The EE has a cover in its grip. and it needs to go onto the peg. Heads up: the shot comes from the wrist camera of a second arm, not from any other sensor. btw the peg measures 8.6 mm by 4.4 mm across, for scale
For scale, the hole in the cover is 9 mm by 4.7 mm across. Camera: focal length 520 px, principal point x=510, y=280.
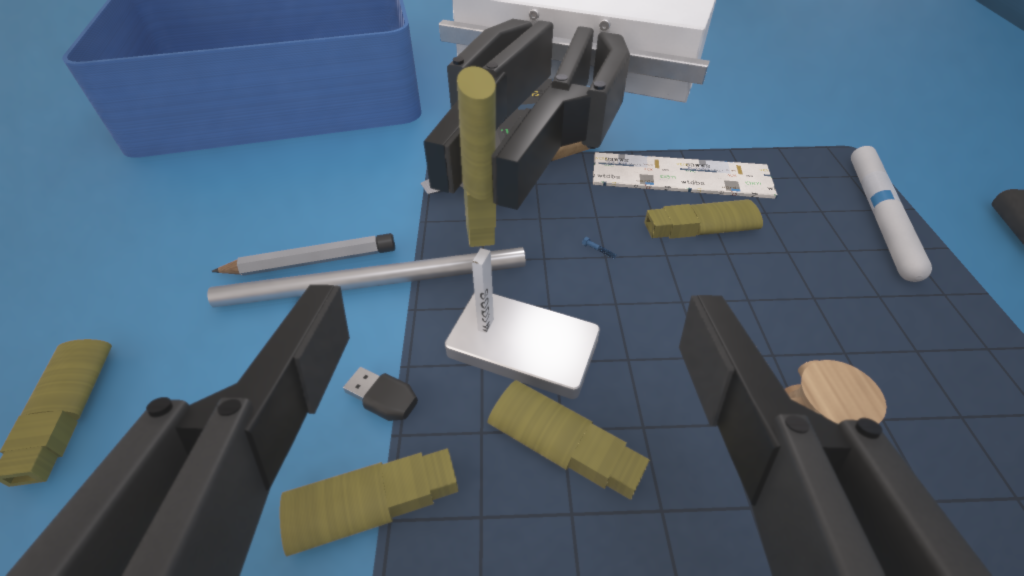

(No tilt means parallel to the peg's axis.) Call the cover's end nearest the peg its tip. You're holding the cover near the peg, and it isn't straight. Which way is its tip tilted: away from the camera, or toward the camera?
toward
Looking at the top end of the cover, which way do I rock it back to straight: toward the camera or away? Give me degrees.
Toward the camera, 1.6°
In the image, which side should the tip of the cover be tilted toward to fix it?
Right
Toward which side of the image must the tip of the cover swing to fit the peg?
Right
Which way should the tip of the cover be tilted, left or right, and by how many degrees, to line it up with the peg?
Right, 1.7 degrees
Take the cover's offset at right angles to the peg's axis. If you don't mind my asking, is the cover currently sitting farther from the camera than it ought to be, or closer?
farther
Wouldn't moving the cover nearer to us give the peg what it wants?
Yes
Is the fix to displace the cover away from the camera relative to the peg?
No
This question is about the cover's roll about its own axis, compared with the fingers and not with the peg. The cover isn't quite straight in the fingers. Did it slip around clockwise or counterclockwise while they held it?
It slipped around counterclockwise, 30.7 degrees.
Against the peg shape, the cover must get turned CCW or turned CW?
CW
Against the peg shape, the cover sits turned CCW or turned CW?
CCW
